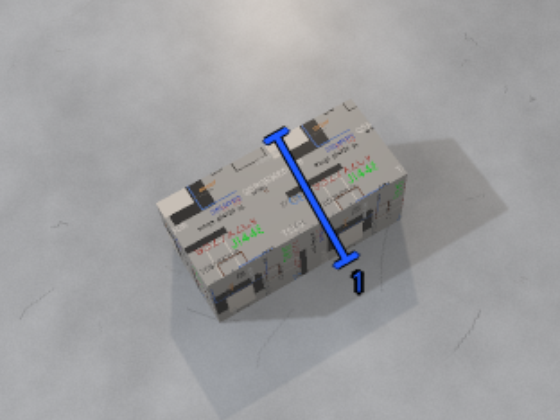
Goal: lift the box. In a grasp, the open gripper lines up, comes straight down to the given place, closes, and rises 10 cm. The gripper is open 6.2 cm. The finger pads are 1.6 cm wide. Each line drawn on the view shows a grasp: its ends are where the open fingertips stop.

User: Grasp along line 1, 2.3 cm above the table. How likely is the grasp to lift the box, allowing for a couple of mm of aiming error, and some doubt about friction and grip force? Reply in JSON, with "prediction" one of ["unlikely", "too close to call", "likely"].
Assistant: {"prediction": "likely"}
